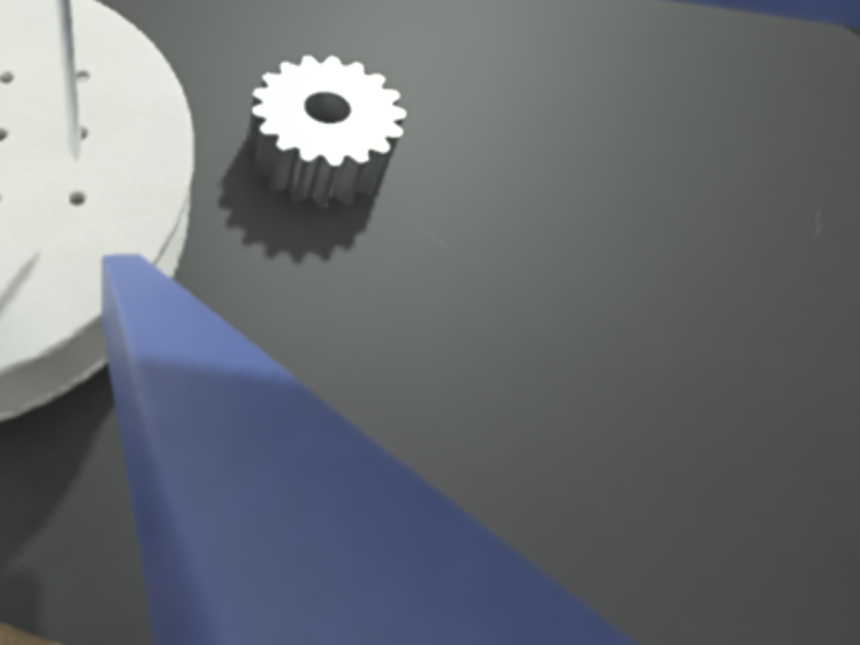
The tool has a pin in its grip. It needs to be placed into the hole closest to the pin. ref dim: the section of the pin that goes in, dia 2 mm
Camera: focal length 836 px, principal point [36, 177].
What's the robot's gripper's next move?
It's lined up and straight, so slide it straight in.

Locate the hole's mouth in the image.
[77, 198]

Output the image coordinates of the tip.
[76, 161]

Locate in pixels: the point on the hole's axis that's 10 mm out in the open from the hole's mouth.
[74, 160]

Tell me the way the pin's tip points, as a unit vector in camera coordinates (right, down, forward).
[0.09, 0.62, 0.78]

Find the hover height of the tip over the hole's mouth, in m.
0.0099 m

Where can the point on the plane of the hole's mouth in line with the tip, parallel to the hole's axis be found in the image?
[79, 198]

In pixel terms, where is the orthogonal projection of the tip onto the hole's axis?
[74, 160]
